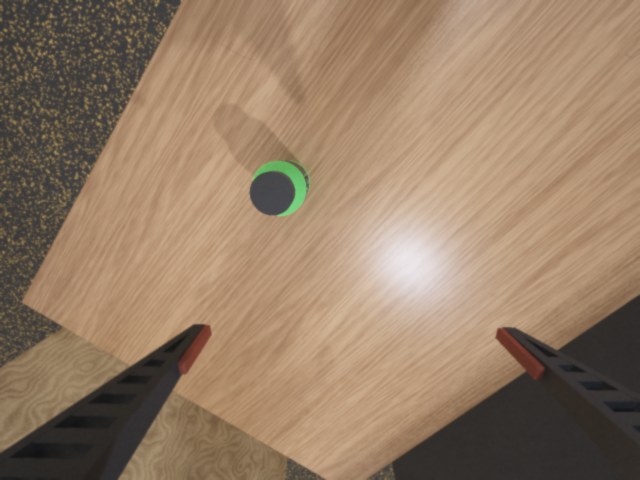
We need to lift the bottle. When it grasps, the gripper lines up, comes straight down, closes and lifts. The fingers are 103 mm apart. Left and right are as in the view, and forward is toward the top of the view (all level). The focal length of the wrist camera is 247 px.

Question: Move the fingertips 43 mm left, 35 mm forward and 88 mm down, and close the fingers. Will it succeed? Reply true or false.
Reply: true

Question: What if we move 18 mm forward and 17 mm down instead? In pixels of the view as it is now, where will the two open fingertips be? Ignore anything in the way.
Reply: (224, 264) and (477, 265)

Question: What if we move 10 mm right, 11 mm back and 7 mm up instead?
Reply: (234, 366) and (529, 370)

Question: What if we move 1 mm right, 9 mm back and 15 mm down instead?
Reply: (232, 324) and (469, 326)

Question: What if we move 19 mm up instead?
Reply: (183, 371) and (538, 376)
